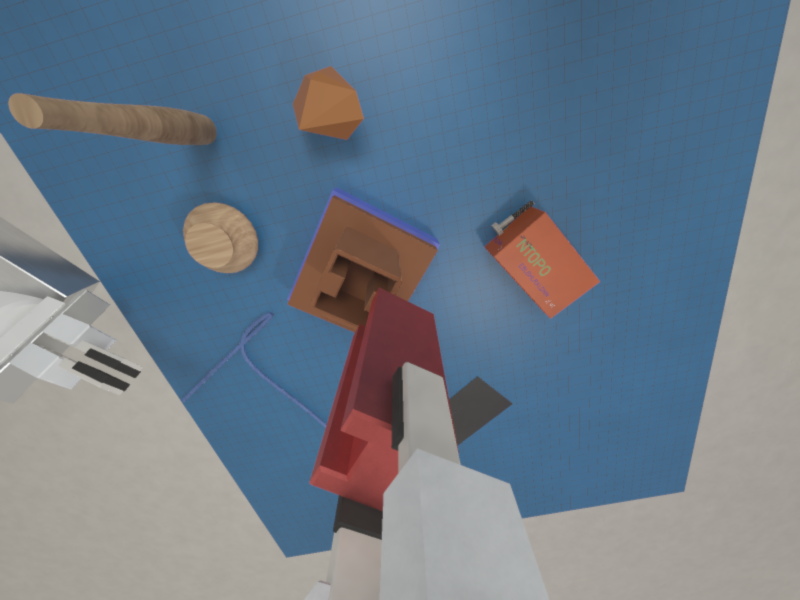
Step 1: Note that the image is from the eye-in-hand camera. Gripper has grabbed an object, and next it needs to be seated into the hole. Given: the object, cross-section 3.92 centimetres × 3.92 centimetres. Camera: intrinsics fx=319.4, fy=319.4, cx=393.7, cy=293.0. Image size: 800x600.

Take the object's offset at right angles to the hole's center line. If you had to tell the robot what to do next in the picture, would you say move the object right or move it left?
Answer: I'd say move it left.
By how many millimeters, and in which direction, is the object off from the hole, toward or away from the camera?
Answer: 13 mm away from the camera
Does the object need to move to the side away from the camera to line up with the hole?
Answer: No
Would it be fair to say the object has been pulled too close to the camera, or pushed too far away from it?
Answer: pushed
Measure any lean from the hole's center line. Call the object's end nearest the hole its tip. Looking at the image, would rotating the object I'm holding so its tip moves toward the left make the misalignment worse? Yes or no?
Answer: No
